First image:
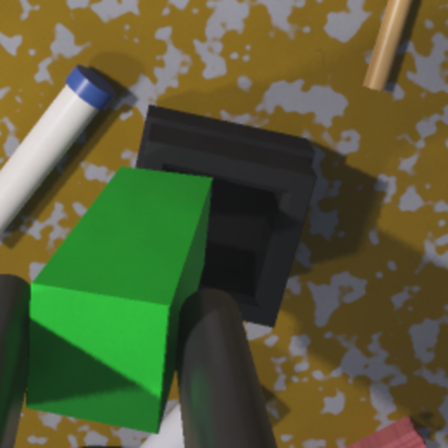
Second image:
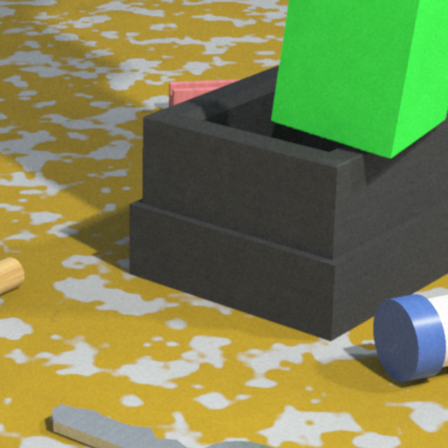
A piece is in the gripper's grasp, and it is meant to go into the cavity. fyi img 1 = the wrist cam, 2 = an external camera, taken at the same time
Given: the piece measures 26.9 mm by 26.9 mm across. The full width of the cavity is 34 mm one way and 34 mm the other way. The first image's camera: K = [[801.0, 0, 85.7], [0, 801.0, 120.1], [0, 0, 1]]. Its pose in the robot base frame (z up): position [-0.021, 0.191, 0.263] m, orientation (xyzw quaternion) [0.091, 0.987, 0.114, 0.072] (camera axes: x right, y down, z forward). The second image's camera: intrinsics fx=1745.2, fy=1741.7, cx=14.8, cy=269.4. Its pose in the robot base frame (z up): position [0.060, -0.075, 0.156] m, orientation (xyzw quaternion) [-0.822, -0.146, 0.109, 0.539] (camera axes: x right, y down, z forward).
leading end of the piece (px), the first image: (162, 215)
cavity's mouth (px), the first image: (212, 236)
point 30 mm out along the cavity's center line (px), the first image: (215, 279)
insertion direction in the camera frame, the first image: [0.12, -0.24, 0.96]
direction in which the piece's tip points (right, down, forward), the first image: [0.24, -0.21, 0.95]
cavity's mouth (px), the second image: (304, 110)
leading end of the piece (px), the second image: (358, 121)
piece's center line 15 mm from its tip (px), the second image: (370, 53)
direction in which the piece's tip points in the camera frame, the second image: [-0.06, 0.88, 0.47]
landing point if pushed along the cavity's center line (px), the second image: (358, 130)
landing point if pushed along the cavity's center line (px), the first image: (162, 212)
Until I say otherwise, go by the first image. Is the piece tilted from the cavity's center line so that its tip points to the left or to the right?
right
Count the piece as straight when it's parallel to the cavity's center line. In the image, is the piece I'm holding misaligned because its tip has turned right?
Yes
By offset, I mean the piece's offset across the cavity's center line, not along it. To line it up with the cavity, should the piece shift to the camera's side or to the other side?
the other side
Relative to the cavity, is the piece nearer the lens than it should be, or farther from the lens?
Nearer
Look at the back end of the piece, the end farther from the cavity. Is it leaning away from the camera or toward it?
Toward it
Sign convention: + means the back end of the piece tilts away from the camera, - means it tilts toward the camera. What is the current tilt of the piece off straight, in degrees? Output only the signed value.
-2
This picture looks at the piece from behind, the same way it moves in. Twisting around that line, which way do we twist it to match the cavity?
Clockwise.
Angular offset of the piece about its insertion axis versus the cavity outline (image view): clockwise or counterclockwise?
counterclockwise
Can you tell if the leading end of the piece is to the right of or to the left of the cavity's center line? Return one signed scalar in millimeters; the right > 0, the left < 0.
-14.7
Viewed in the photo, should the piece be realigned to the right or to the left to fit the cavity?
Right
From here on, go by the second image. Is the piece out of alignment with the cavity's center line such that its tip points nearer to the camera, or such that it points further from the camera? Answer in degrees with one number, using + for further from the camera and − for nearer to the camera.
4
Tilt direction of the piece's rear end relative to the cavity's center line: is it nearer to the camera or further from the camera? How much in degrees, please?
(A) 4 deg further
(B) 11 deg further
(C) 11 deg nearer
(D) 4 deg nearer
D
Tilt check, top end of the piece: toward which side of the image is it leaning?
Right
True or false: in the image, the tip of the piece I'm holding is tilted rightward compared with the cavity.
False
